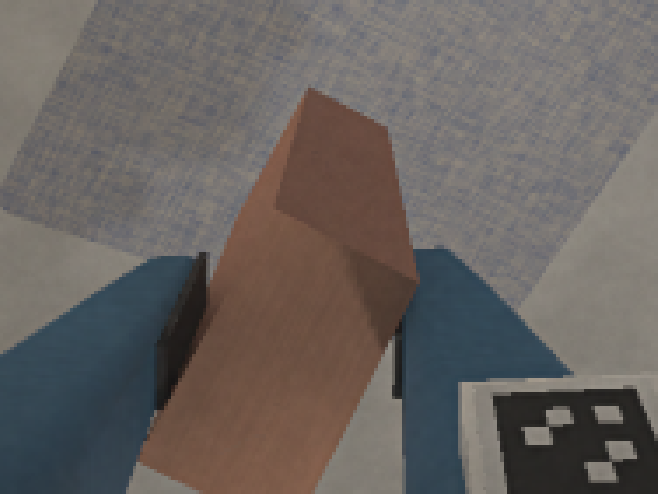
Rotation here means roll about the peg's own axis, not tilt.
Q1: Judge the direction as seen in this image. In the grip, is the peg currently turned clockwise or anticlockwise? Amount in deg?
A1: 28 deg clockwise
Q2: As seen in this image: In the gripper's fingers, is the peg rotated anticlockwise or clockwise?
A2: clockwise
